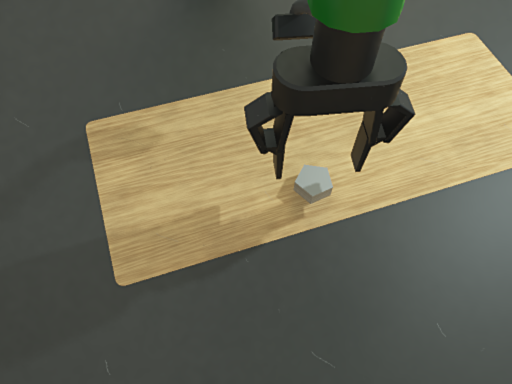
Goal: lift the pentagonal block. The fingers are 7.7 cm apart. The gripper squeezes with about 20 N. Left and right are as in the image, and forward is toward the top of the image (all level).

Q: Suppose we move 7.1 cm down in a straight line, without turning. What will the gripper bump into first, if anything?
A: The table
